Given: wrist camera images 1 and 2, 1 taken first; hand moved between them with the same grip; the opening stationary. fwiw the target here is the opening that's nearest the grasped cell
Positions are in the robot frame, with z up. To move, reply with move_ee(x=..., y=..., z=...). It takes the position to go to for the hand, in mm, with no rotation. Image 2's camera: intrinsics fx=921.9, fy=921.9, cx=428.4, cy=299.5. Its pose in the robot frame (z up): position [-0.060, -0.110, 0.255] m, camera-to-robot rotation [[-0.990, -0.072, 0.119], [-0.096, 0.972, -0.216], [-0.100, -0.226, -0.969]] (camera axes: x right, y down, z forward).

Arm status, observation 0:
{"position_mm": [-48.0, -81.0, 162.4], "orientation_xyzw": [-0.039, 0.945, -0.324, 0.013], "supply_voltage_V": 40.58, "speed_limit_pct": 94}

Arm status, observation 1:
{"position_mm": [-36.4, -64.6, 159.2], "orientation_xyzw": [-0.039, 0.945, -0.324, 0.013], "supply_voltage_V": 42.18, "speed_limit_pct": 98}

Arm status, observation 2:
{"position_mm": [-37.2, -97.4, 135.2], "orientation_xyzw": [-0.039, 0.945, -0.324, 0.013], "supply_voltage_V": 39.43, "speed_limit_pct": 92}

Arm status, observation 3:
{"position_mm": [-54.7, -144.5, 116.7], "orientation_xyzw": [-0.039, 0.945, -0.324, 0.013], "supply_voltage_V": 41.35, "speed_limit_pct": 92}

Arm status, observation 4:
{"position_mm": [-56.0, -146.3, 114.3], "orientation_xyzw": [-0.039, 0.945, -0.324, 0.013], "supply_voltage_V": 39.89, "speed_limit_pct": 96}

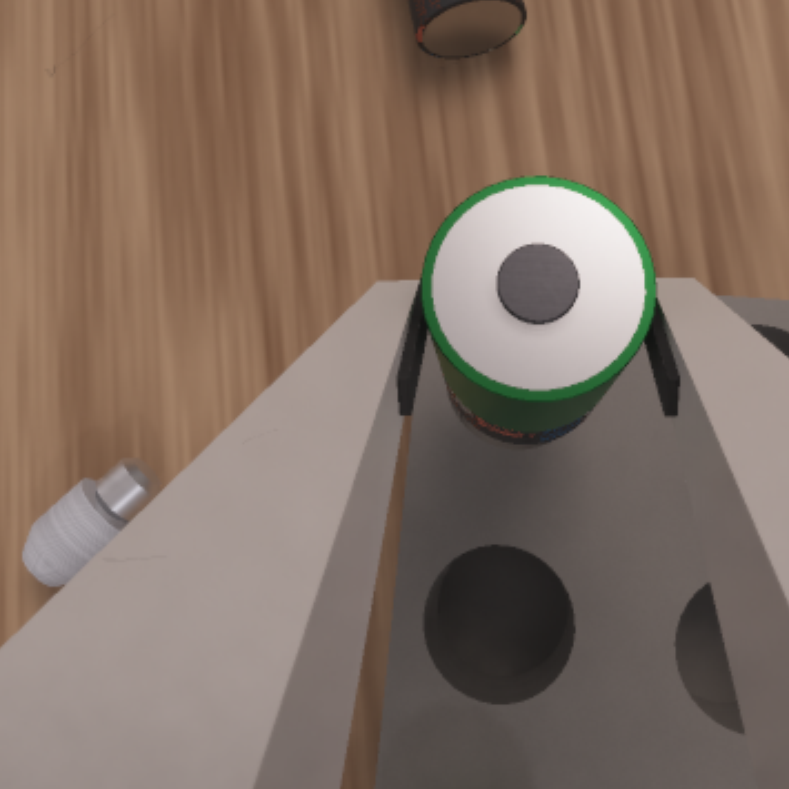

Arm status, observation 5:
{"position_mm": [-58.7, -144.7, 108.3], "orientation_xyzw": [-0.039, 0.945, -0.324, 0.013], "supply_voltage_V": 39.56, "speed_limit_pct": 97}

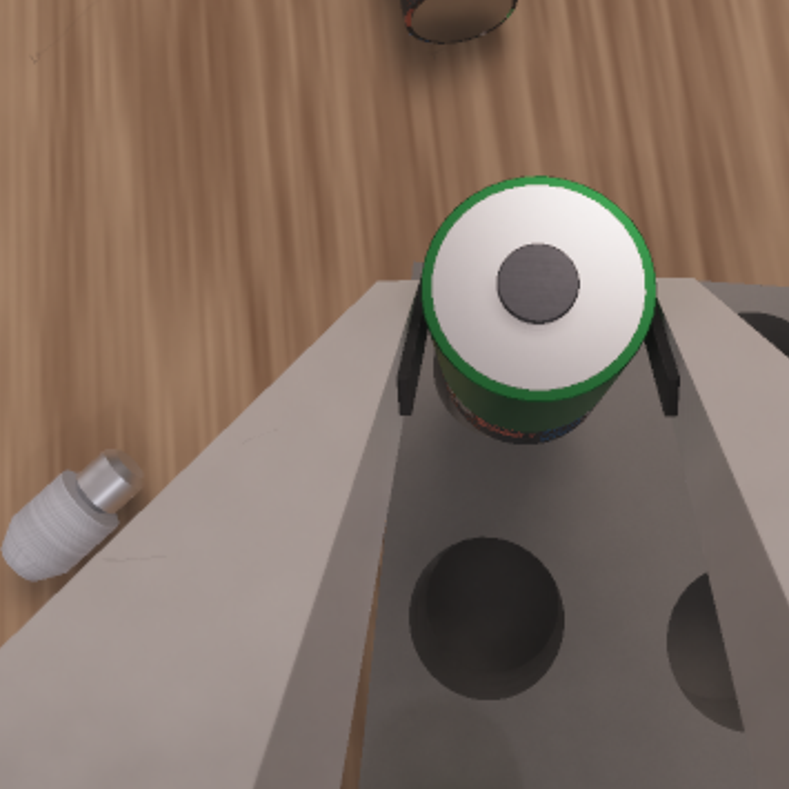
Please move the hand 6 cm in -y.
move_ee(x=-58.7, y=-204.7, z=108.3)

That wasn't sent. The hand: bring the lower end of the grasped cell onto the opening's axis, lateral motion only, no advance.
move_ee(x=-54.2, y=-148.3, z=108.3)

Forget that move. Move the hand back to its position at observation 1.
move_ee(x=-36.4, y=-64.6, z=159.2)
